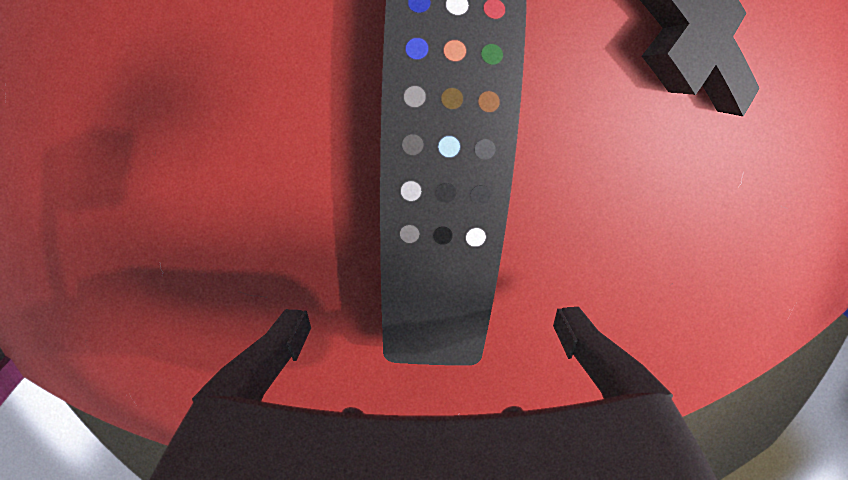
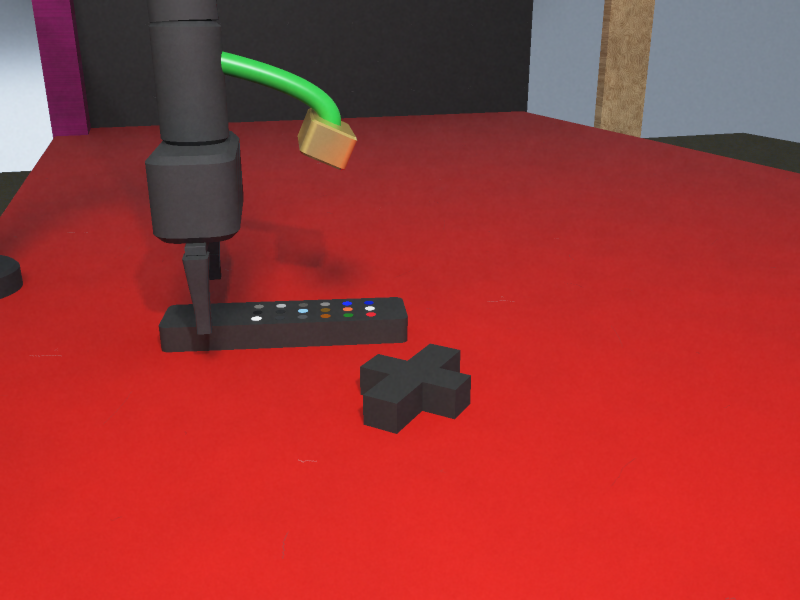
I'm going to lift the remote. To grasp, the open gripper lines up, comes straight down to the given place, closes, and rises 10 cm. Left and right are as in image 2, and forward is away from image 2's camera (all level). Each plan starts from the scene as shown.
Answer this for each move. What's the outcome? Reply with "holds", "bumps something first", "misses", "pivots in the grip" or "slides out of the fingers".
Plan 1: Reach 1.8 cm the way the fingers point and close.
holds
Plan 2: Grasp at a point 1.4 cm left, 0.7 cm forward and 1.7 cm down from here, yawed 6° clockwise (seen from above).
holds
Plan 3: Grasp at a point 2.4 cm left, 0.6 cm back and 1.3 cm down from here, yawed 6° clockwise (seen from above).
holds
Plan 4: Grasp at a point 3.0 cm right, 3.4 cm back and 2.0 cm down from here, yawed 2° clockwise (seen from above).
bumps something first
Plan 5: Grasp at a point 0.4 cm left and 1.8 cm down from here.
holds
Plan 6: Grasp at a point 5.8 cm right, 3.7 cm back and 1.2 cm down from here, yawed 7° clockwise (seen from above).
bumps something first
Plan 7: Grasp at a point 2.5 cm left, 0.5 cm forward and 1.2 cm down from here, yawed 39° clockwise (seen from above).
slides out of the fingers
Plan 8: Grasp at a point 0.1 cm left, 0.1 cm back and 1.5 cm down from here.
holds
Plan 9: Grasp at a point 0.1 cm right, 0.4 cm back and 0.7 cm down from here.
misses
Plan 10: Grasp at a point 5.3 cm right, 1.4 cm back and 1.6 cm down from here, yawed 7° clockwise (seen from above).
holds
